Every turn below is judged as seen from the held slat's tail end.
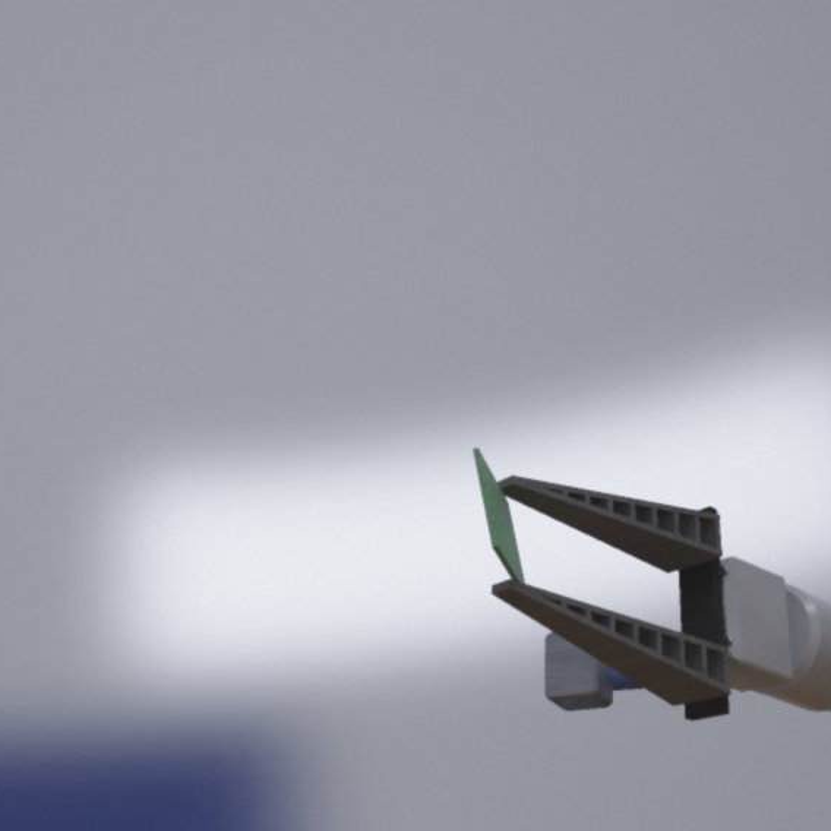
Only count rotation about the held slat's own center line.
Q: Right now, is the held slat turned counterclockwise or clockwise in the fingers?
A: Clockwise
